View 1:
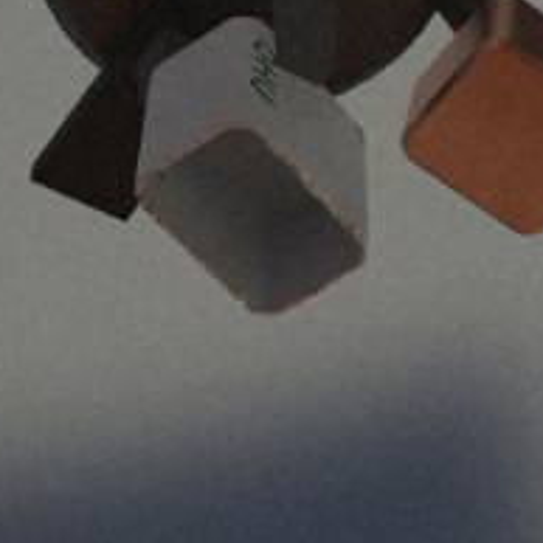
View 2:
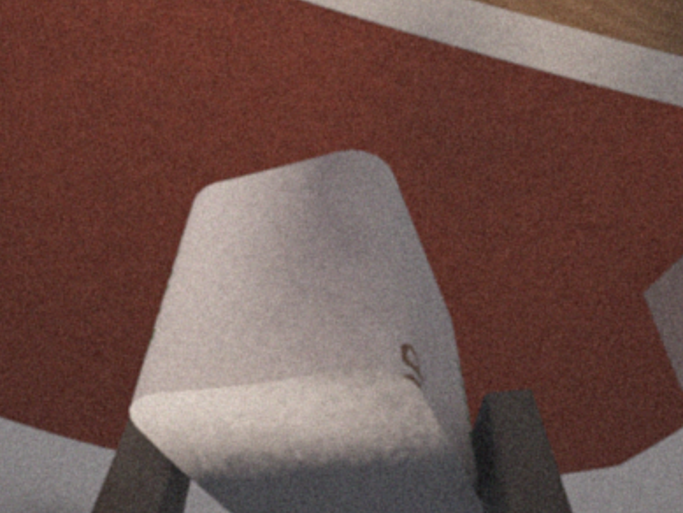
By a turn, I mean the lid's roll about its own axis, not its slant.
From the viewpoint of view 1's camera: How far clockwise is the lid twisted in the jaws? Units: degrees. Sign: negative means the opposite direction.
19.9
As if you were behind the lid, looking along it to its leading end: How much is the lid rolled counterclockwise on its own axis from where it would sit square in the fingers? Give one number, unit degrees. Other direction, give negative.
19.9
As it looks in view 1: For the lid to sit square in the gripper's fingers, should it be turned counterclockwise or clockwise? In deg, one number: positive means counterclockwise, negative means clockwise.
19.9
